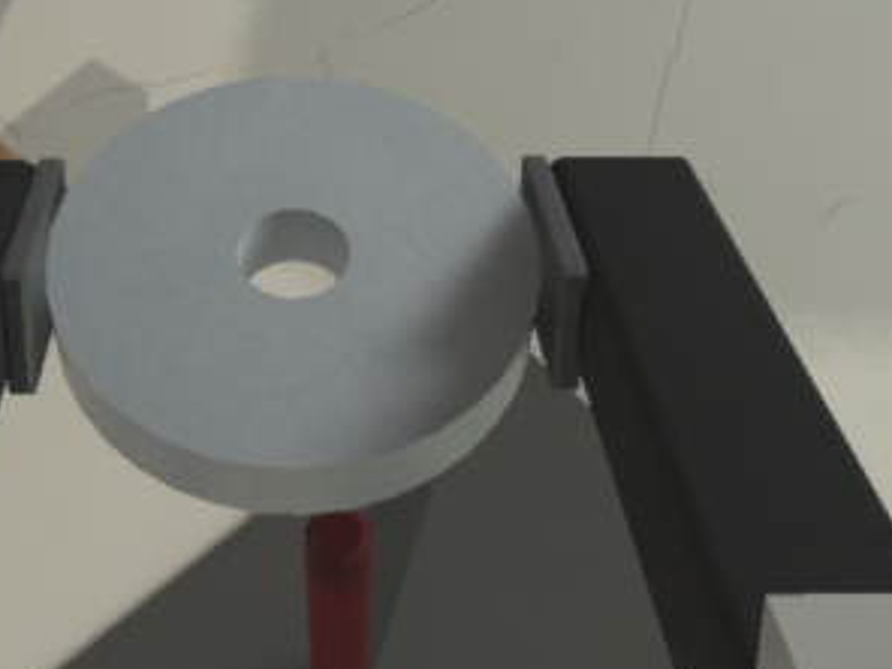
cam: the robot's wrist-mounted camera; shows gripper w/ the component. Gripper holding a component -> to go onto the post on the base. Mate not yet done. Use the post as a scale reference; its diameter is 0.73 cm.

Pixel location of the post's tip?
(338, 532)

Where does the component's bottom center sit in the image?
(293, 304)

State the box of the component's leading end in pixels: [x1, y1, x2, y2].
[55, 129, 530, 515]

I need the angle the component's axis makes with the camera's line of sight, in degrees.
36 deg

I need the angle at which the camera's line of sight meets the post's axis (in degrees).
25 deg

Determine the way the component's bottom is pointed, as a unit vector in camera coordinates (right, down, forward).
[0.00, 0.67, 0.74]

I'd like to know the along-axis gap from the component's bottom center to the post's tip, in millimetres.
44 mm

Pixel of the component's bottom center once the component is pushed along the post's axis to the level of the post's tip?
(304, 529)

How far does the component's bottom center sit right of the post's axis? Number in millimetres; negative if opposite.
-4

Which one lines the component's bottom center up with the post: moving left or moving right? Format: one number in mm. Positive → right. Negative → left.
4

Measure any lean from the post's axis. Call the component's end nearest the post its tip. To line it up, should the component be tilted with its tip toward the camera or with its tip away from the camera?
Tilt it 4° with its tip away from the camera.

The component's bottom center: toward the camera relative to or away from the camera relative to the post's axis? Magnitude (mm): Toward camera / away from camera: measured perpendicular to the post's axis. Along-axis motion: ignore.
0 mm

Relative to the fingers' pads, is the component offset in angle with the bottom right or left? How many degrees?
0 deg

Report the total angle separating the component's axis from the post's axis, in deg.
4 deg
